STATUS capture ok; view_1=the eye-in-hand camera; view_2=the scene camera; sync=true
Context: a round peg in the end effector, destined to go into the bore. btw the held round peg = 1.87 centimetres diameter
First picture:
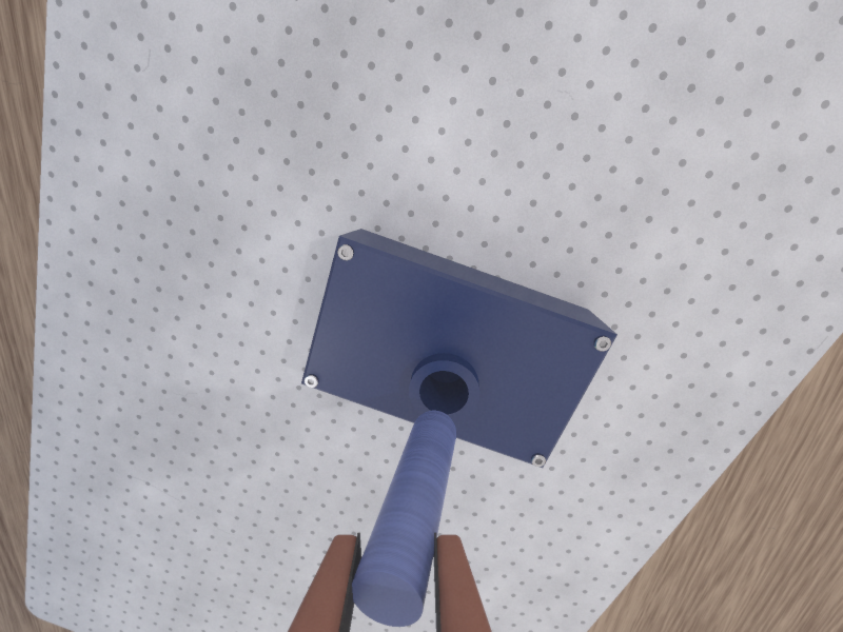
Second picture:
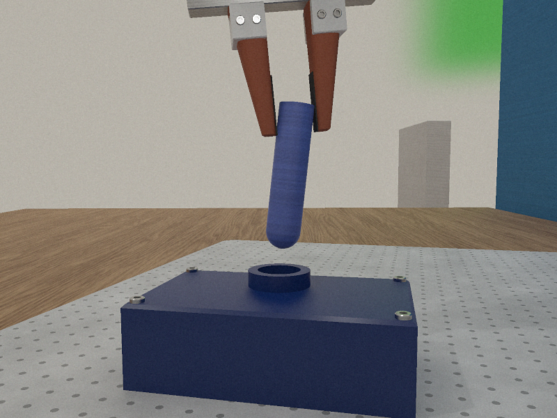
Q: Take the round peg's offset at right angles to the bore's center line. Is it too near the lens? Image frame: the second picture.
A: No
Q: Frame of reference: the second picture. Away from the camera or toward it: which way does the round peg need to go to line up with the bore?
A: toward
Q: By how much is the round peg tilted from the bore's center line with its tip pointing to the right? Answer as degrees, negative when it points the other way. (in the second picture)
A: -6
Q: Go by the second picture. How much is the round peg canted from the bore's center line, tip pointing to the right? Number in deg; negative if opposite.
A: -6
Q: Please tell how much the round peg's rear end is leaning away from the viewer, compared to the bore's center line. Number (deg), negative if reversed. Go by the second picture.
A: 1
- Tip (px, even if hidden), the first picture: [437, 420]
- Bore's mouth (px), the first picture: [443, 393]
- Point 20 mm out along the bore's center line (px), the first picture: [442, 417]
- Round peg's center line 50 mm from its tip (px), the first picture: [411, 511]
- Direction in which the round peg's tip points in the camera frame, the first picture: [0.21, -0.31, 0.93]
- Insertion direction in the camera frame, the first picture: [0.10, -0.31, 0.95]
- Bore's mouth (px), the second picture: [279, 269]
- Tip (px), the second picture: [281, 248]
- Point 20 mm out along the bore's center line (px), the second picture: [279, 231]
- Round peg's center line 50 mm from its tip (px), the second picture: [291, 155]
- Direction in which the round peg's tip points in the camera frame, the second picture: [-0.11, 0.99, 0.07]
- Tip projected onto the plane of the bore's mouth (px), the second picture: [281, 266]
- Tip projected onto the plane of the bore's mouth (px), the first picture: [438, 408]
